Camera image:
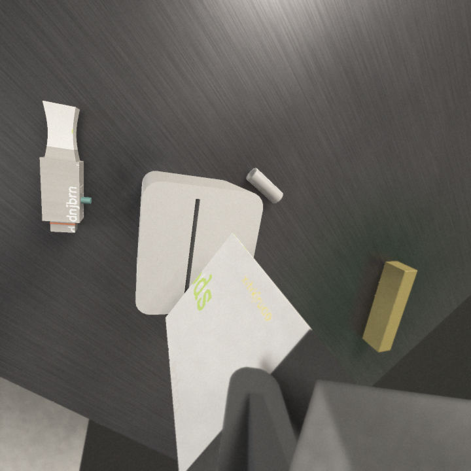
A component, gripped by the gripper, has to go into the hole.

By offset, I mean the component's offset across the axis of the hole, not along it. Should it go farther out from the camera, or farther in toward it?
Farther in toward the camera, 7.4 mm.
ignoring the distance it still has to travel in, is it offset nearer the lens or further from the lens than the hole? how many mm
further from the lens, 7.4 mm
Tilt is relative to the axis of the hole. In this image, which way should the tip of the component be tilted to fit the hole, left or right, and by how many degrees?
Left, 3 degrees
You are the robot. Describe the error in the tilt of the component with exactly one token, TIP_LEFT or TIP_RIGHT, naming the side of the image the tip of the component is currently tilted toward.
TIP_RIGHT
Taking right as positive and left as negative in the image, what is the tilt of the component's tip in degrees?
3°
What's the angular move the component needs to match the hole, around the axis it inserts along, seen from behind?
29 degrees counterclockwise
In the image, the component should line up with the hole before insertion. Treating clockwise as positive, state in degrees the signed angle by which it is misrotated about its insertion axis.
+29°
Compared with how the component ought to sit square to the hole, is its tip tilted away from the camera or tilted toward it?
Toward it
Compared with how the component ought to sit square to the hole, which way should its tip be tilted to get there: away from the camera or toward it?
Away from the camera
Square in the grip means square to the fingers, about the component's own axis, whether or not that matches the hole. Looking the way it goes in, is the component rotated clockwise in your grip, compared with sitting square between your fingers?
Yes
